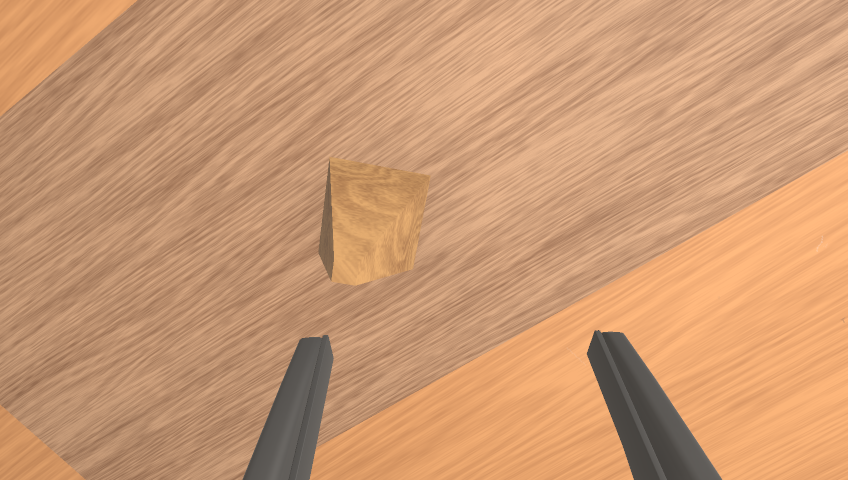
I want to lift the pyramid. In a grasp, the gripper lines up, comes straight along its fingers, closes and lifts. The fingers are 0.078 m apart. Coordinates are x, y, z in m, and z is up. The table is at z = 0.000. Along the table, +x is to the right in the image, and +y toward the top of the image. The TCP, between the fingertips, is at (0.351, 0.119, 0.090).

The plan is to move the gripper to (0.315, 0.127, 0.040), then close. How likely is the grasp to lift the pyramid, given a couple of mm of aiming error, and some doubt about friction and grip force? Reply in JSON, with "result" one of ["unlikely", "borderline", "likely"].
{"result": "likely"}

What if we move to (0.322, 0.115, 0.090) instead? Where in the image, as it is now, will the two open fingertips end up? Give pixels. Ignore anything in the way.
(237, 355) and (494, 350)

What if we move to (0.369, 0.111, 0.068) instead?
(397, 333) and (616, 329)

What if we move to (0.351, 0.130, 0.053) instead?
(349, 267) and (556, 263)

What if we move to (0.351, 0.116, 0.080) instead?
(338, 338) and (577, 334)

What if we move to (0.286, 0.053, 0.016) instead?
(246, 381) and (396, 379)

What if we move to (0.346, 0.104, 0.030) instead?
(350, 302) and (524, 299)

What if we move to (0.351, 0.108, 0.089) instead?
(333, 375) and (585, 370)

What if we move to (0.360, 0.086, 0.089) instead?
(366, 431) and (605, 427)
